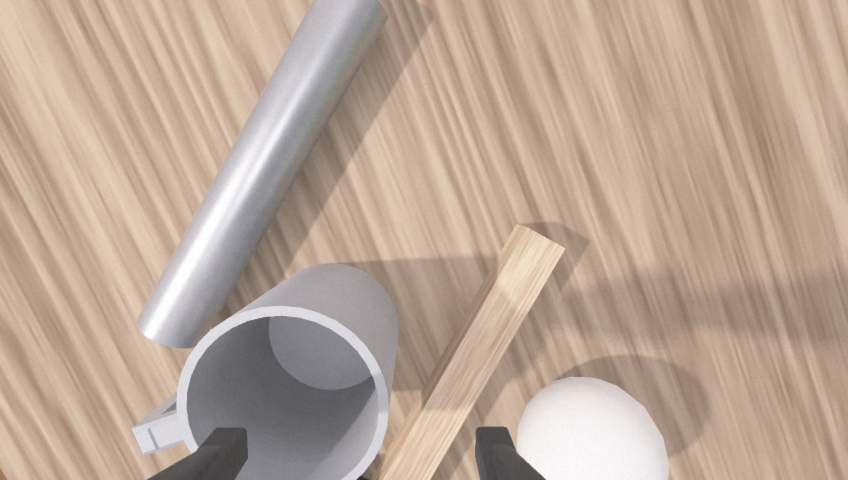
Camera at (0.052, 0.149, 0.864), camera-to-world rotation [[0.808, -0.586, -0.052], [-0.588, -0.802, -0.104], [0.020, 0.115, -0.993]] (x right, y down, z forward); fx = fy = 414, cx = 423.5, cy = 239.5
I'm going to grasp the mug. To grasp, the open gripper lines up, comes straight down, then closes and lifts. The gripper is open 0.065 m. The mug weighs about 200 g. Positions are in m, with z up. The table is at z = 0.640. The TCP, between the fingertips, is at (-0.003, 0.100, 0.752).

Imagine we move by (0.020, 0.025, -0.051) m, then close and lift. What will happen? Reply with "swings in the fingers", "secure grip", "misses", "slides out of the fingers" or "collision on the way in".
collision on the way in

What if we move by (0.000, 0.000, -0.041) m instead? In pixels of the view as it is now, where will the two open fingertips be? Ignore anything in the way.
(291, 378) and (459, 378)

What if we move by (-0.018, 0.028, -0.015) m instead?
(167, 381) and (373, 381)

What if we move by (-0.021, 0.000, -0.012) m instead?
(212, 456) and (416, 455)
